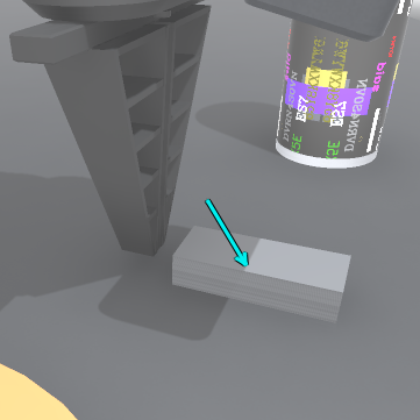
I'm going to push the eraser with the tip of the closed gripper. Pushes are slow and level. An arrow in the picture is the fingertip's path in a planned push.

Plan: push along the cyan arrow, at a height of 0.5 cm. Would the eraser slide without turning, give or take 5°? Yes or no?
No
